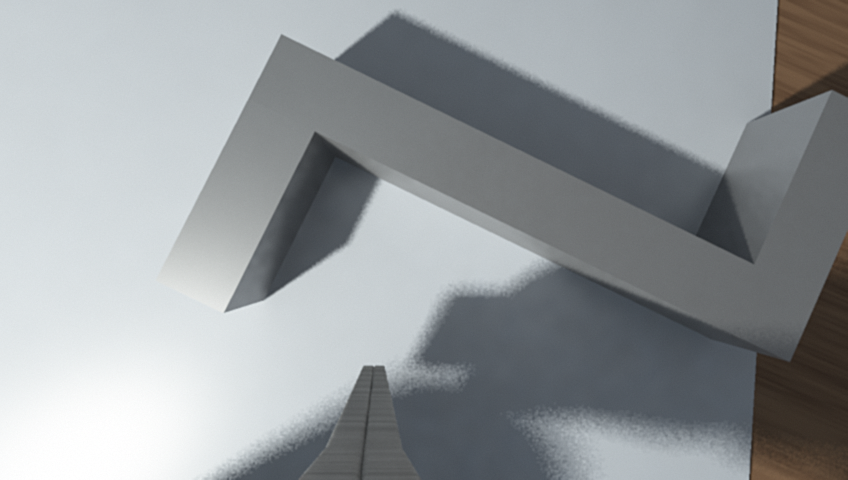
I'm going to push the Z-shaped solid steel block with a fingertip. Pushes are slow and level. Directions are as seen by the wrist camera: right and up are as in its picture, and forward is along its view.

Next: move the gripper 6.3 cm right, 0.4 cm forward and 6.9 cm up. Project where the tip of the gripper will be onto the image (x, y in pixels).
(594, 128)

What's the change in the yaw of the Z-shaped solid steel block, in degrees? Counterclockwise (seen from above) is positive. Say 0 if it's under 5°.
0

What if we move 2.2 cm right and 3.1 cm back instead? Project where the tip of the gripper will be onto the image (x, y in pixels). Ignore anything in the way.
(465, 421)

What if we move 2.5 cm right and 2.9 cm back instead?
(479, 418)

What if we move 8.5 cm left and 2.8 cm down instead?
(67, 474)

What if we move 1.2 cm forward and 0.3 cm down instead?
(379, 372)

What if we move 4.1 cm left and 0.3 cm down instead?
(227, 385)
